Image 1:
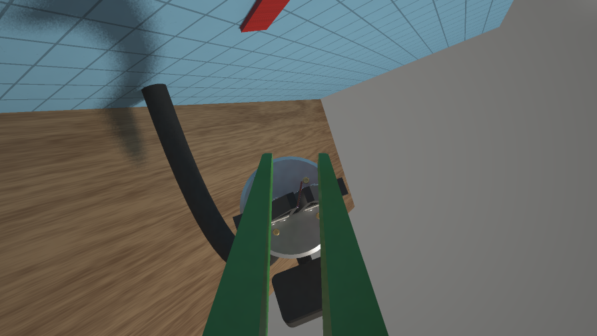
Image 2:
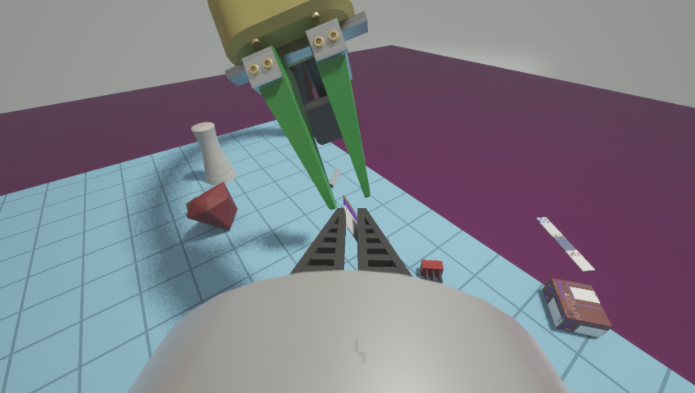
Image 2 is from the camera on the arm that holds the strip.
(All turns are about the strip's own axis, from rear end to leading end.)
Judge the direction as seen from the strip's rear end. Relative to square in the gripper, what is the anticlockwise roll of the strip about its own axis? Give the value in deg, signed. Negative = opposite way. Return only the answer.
30

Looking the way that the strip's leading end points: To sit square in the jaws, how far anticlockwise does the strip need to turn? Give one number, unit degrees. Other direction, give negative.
-30

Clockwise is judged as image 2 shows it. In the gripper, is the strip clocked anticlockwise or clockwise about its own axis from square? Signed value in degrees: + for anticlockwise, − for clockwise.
30
